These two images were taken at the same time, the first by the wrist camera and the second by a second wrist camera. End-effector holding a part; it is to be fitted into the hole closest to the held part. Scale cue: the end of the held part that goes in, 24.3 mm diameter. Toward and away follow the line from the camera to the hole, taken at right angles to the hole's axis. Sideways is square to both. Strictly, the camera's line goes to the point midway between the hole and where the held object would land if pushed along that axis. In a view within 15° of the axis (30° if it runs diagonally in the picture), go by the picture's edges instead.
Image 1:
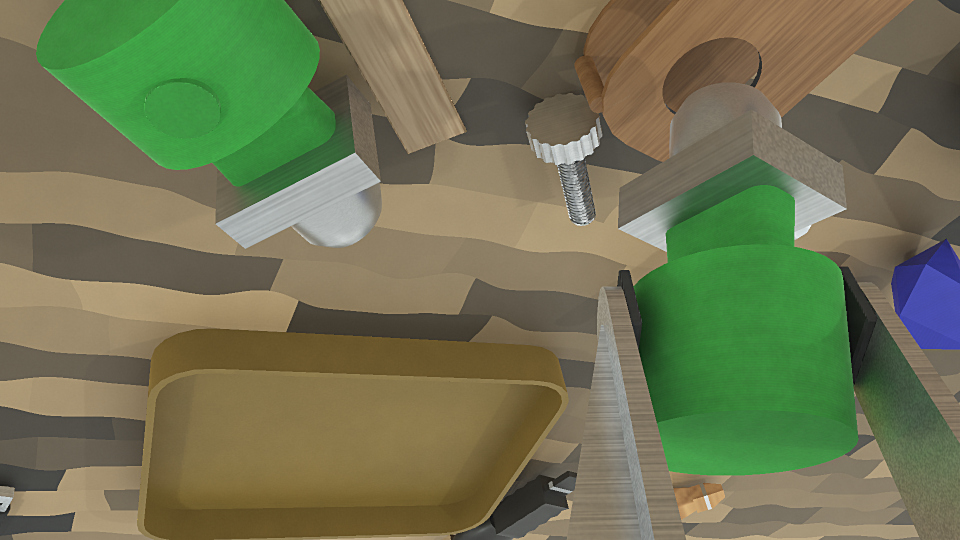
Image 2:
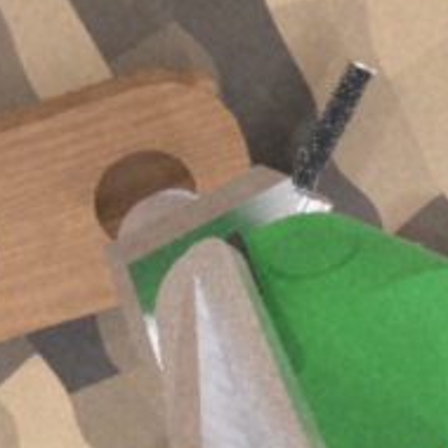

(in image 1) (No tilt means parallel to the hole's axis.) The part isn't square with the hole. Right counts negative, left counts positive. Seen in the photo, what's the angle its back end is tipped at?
19.7°
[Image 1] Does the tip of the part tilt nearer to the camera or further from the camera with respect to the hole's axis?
Nearer
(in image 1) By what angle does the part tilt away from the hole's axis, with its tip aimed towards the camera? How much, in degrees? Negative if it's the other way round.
2.2
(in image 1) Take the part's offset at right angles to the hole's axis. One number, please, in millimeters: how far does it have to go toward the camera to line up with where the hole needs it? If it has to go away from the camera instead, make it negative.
-4.0 mm
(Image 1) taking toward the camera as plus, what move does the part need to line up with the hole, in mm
-4.0 mm
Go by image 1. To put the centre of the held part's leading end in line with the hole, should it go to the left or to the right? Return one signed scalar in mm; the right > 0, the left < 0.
0.7
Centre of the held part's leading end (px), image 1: (724, 110)
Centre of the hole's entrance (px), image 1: (712, 80)
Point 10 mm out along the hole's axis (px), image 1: (726, 107)
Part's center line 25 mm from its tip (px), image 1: (726, 203)
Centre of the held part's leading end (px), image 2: (156, 236)
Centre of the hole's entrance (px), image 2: (145, 200)
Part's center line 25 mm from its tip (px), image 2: (216, 273)
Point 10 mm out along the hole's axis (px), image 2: (152, 213)
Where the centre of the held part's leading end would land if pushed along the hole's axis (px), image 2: (146, 216)
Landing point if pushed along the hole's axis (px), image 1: (703, 71)
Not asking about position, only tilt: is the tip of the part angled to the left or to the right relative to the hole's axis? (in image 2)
Left
